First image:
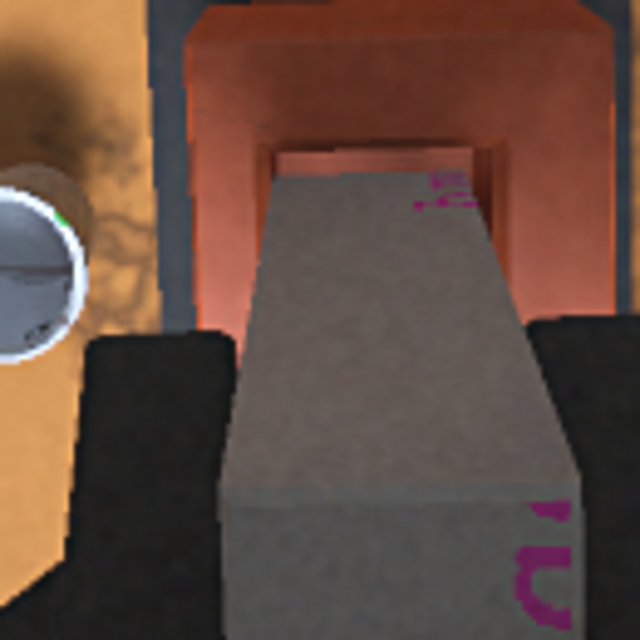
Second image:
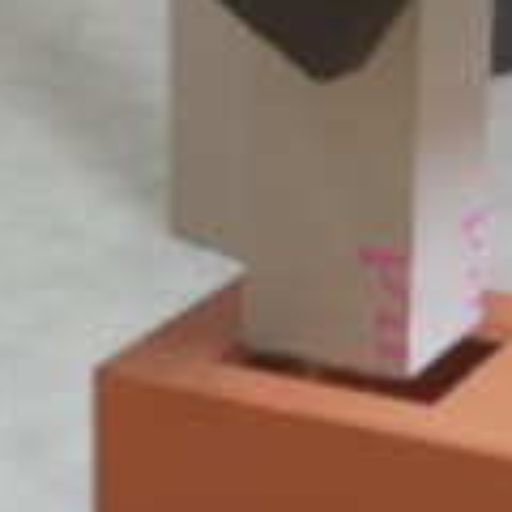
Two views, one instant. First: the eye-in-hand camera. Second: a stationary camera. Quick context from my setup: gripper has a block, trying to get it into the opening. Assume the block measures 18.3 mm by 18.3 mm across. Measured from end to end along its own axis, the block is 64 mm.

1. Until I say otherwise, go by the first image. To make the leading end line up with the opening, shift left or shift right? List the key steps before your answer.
Leading end at (370, 262), opening at (383, 262)
Gap along the axis ≈ 1.1 mm
Pushed straight in, it lands at (370, 259)
Its miss has a component of 12.5 px left
Scale that way ≈ 10.22 px/mm
Offset = 12.5 / 10.22 = 1.2 mm
Answer: right
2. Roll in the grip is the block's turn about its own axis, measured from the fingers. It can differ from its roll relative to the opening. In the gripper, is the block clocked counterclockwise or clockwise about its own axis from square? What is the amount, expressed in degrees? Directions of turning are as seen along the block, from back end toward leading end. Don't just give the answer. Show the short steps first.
Across its leading end, its midline runs from (283, 265) to (458, 260)
Square in the fingers, that would run from (283, 264) to (458, 260)
So it's rolled about 0°
Answer: 0 degrees
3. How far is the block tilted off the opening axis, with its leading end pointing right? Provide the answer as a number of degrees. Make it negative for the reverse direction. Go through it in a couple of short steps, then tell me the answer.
Leading end at (370, 262)
50 mm back along its center line: (392, 523)
If it were straight, that would be at (392, 523)
The difference has a component of 0.9 px right
At about 16.43 px/mm, that's 0.9 / 16.43 = 0.1 mm
Its back end leans asin(0.1 / 50) = 0° that way
Answer: 0
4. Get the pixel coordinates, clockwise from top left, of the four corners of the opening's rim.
(268, 156), (492, 150), (496, 366), (276, 371)
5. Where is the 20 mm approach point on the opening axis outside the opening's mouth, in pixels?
(391, 338)
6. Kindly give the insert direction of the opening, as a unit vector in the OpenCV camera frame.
[0.03, -0.13, 0.99]
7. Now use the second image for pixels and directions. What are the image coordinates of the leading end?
(363, 338)
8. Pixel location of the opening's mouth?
(370, 344)
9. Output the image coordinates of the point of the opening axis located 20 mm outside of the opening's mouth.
(375, 159)
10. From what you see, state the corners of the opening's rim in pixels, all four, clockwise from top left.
(228, 359), (321, 295), (507, 330), (425, 399)
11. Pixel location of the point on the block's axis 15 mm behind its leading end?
(367, 199)
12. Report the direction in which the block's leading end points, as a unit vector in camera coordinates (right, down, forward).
[-0.02, 0.97, 0.26]
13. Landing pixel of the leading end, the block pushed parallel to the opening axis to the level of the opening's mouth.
(362, 348)
